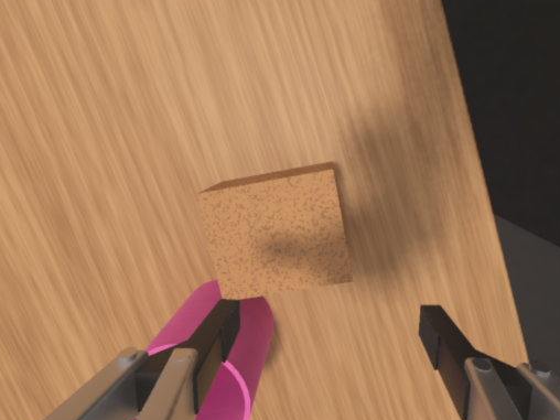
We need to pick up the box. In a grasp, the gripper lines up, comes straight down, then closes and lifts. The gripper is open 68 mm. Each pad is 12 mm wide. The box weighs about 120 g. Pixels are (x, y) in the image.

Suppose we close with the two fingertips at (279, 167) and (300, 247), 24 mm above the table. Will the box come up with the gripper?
No
